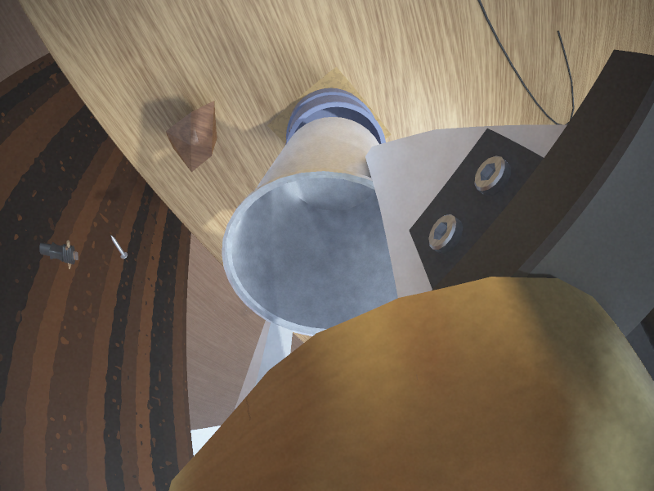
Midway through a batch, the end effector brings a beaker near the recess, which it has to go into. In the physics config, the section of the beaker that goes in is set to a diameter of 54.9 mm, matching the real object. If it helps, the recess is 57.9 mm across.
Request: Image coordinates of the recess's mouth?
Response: (336, 151)
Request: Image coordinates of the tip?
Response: (333, 166)
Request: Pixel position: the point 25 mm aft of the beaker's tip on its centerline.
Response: (331, 185)
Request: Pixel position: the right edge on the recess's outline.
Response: (381, 142)
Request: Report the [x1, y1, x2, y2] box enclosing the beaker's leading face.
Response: [283, 116, 384, 211]
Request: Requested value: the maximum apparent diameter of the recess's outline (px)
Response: 91
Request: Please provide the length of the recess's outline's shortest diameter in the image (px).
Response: 85
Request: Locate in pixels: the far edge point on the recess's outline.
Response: (345, 191)
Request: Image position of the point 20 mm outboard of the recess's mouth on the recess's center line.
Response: (339, 162)
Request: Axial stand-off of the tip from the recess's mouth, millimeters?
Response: 30.6 mm
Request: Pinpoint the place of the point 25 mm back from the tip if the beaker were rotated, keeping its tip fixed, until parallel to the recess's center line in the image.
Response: (336, 185)
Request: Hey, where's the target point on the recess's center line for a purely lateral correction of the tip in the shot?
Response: (340, 168)
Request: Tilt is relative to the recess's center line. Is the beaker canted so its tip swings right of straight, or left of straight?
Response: Right
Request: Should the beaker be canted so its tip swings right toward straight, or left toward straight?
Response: Left
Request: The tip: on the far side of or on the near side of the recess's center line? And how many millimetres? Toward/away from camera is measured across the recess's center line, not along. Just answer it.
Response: 2.2 mm to the near side
